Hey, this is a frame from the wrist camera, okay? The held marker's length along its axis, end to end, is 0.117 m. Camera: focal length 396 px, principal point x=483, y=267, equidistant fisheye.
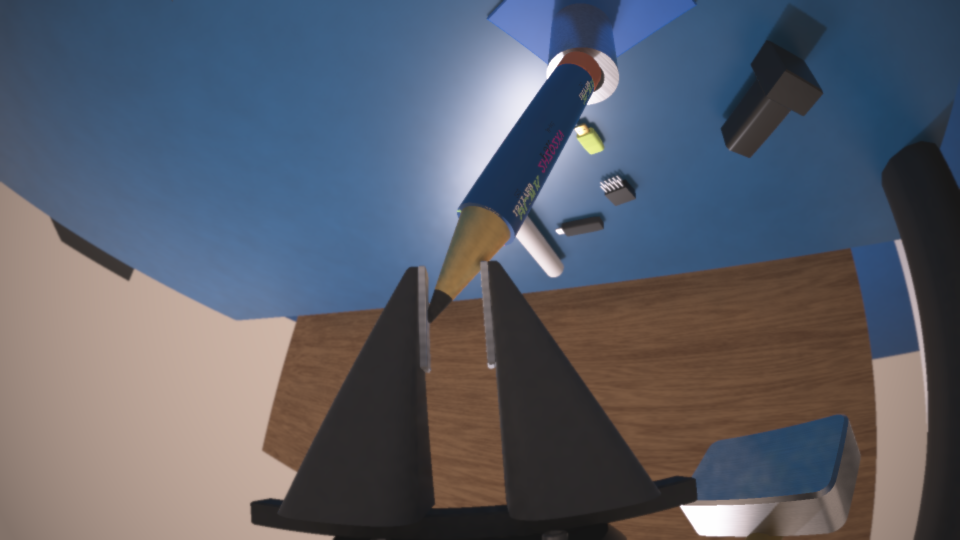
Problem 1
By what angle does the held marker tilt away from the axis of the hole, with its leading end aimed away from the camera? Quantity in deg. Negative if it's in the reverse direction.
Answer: 5

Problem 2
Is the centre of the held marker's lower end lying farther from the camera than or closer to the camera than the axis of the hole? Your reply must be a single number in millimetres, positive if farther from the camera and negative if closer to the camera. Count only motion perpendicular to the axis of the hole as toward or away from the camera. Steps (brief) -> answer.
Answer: Leading end at x=581, y=69, hole at x=582, y=77
Gap along the axis ≈ 7.1 mm
Pushed straight in, it lands at x=580, y=60
Its miss has a component of 17.3 px closer to the camera
Scale that way ≈ 1.88 px/mm
Offset = 17.3 / 1.88 = 9.2 mm
Final answer: -9.2

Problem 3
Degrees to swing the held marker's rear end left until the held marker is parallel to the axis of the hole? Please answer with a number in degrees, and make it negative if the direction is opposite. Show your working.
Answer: Leading end at x=581, y=69
50 mm back along its center line: x=535, y=142
If it were straight, that would be at x=580, y=157
The difference has a component of 44.9 px left
At about 3.12 px/mm, that's 44.9 / 3.12 = 14.4 mm
Its rear end leans asin(14.4 / 50) = 17° that way, so its leading end points right
Final answer: -17

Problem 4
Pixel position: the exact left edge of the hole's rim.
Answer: x=561, y=76

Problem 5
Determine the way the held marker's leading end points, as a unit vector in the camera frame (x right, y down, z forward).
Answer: [0.45, -0.79, 0.41]
